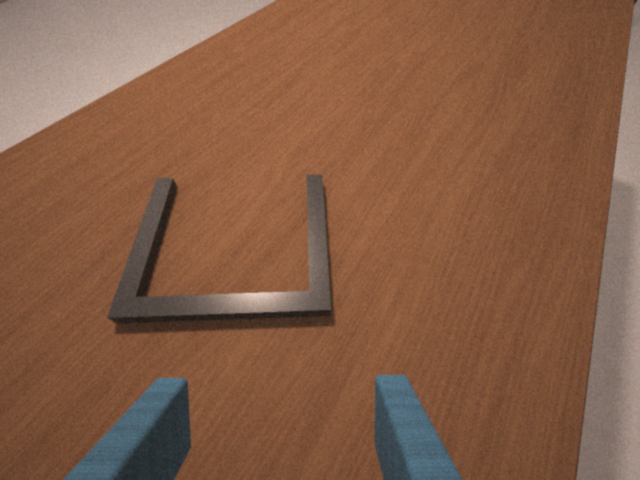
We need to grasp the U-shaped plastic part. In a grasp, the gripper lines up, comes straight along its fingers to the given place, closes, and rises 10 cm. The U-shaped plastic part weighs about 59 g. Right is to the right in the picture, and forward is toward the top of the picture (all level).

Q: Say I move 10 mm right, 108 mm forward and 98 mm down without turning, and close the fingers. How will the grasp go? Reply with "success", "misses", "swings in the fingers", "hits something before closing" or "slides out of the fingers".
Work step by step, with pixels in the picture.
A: Open fingertips: (281, 262) and (354, 262)
Their height above the table: 14 mm
Way in: clear.
The fingers overlap it by 5 mm from their tips.
Width at the pads: 14 mm
Once gripped, the pads press on it head-on.
Weight: about 59 g
Center of mass: (230, 258)
The pads can hold that.
Answer: success

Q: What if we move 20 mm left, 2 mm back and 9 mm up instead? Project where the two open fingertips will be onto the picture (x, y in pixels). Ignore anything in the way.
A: (102, 417) and (306, 414)

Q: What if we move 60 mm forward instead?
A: (225, 242) and (359, 241)

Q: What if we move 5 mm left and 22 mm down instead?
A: (196, 420) and (350, 417)

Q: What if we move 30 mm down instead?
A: (217, 422) and (362, 419)

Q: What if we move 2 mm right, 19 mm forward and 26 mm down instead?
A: (227, 366) and (363, 364)

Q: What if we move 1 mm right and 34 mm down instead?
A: (223, 422) and (364, 420)

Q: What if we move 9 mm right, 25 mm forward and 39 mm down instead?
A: (252, 356) and (375, 355)
